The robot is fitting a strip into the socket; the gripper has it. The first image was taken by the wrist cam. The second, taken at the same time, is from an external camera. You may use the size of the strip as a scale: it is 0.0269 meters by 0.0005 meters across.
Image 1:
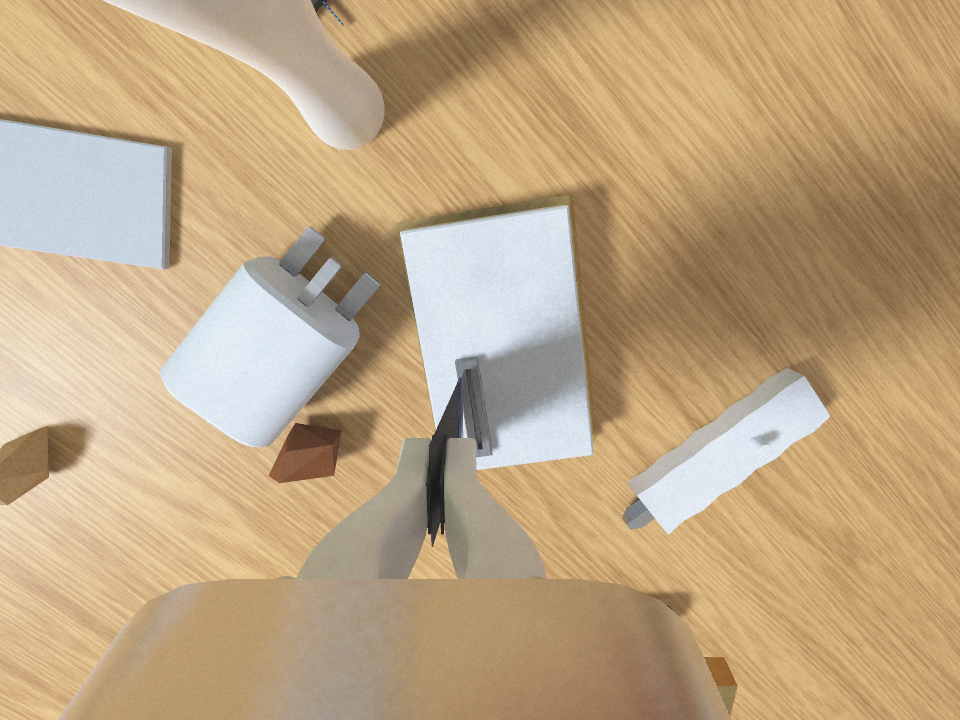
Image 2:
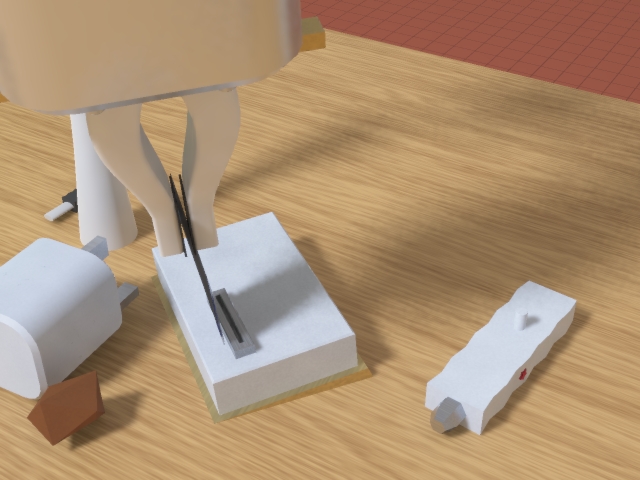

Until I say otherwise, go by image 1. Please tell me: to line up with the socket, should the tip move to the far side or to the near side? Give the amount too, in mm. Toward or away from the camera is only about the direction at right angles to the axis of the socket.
near side, 0.6 mm

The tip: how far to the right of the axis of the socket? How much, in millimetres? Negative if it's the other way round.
-3.8

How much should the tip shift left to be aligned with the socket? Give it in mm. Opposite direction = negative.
-3.8

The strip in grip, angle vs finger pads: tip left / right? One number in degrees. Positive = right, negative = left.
7

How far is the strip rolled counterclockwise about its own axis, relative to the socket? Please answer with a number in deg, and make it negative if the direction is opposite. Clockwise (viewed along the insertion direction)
-9

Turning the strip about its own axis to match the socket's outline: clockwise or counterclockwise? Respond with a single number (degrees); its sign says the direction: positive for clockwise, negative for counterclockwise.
-9

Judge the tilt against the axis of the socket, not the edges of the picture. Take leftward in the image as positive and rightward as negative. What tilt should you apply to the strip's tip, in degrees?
6°

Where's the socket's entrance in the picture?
(474, 410)

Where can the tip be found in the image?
(462, 412)

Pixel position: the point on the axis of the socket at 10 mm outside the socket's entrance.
(473, 422)

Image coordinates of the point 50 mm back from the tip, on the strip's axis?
(434, 488)

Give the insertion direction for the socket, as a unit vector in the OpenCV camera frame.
[0.02, -0.28, 0.96]

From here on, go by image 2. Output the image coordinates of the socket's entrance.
(229, 317)

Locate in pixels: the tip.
(218, 319)

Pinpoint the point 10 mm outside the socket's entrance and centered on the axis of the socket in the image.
(225, 296)

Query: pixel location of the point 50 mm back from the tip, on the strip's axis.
(179, 207)

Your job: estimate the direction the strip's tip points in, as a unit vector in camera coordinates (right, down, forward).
[0.18, 0.76, 0.63]

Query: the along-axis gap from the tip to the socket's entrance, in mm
0.7 mm

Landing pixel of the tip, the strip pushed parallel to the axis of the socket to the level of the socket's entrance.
(218, 320)

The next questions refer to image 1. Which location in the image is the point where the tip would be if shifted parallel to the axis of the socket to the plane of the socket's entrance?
(462, 411)
